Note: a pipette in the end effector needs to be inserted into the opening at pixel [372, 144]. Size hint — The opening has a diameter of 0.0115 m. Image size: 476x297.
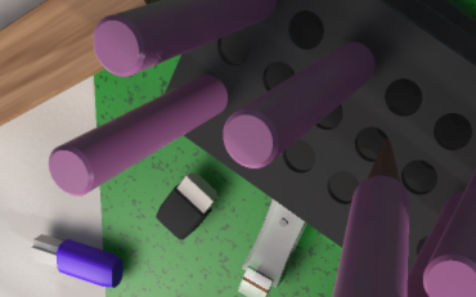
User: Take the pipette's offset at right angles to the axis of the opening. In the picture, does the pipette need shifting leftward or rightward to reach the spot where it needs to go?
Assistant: It needs shifting leftward.

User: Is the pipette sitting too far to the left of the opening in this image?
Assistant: No

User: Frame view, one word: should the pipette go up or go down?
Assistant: down

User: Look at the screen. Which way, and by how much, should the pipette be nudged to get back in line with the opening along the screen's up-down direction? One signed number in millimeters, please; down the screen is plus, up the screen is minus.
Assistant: +7.1 mm

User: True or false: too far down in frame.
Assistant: False

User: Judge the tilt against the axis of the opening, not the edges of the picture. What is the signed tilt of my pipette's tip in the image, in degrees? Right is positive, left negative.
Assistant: -12.6°

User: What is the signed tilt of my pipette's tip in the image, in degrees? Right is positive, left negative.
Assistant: -12.6°

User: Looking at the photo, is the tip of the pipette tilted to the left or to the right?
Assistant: To the left.
